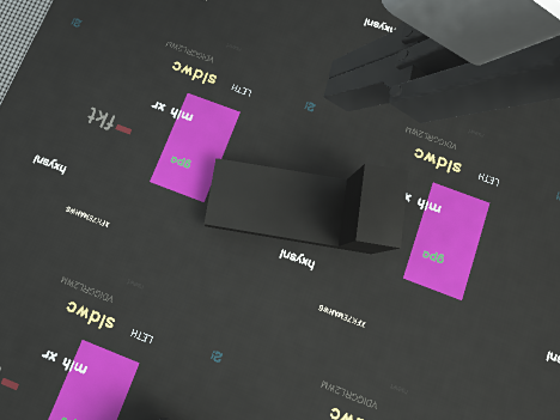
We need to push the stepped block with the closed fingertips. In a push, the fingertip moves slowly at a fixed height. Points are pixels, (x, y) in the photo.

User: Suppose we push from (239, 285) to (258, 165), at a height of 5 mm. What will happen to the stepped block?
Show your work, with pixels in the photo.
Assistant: In the photo, it goes mostly up.
The center of mass is at (323, 208). Projected to the push's height, it's at (319, 211).
The push's line passes left of the center of mass.
Pushing up, left of the center of mass, turns it clockwise.
Answer: It slides, and turns clockwise by about 45° (seen from above).
